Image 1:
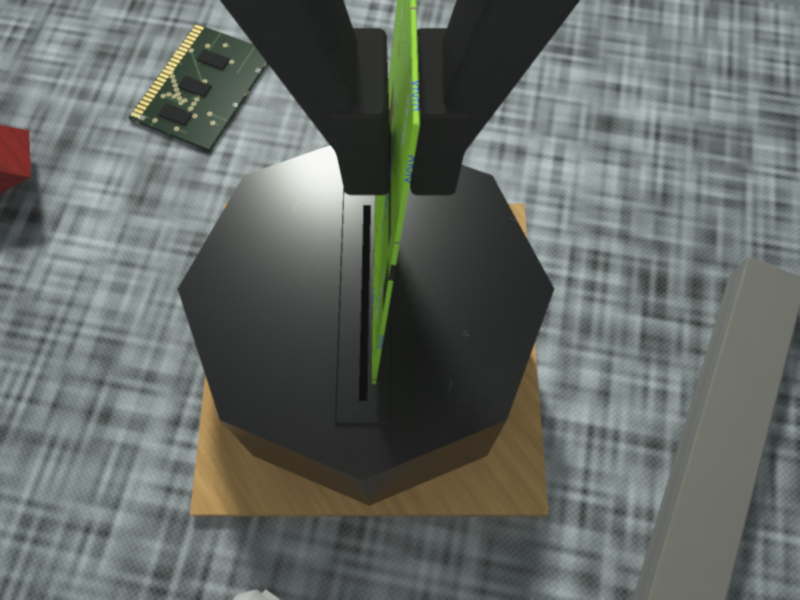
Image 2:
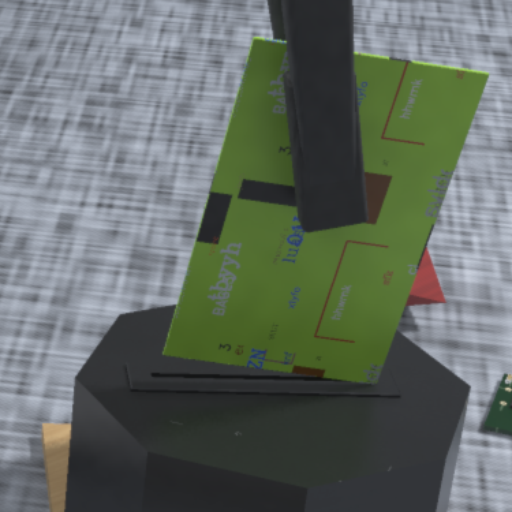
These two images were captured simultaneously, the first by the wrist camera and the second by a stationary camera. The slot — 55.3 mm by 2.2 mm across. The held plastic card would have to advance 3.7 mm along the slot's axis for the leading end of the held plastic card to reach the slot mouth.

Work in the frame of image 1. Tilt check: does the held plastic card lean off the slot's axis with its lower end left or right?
left

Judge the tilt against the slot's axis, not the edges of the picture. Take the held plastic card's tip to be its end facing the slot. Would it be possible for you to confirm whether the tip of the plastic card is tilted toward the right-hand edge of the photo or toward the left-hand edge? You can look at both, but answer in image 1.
It is tilted toward the left-hand edge.

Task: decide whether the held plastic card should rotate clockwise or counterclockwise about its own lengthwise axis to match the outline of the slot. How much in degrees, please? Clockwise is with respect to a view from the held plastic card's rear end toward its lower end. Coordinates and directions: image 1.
0 degrees

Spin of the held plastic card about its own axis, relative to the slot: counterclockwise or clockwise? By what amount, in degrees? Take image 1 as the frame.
0 degrees

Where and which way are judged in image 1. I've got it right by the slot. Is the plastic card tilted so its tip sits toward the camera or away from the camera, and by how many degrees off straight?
Tip toward the camera, 7°

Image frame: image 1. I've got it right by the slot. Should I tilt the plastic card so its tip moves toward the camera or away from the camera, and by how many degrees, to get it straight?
Tip away from the camera, 7°
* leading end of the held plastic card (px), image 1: (374,287)
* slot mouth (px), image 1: (365,297)
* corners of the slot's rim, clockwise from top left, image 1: (363,205), (371,205), (367,400), (358,400)
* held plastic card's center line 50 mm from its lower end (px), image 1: (392,154)
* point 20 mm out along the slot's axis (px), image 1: (361,263)
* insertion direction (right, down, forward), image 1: [0.00, 0.39, 0.92]
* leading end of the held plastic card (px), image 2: (269,369)
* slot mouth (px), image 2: (261,377)
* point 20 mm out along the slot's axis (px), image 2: (271,305)
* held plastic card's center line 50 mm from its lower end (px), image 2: (326,194)
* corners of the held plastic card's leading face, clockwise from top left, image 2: (168,354), (369,382), (370,384), (168,356)
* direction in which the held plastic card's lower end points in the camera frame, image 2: [-0.16, 0.80, 0.58]
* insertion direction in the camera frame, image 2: [-0.02, 0.87, 0.50]
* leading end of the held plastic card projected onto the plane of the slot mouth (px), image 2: (268,382)
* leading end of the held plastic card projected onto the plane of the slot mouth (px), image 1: (375,293)

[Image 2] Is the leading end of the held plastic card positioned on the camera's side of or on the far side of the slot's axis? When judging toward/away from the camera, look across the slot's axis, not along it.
camera's side

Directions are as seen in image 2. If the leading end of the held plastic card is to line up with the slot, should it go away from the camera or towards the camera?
away
